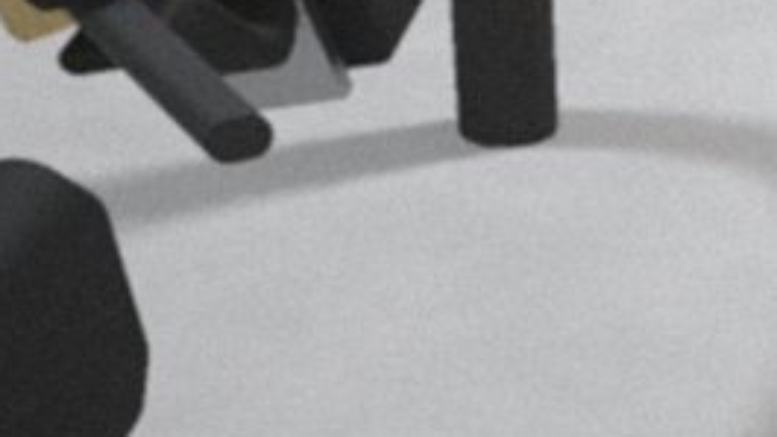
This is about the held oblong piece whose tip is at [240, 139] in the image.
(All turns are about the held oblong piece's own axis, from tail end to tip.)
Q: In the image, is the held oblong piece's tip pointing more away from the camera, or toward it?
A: toward

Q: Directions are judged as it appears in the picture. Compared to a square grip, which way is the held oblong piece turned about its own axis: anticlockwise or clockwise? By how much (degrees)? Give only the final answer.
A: 18° clockwise
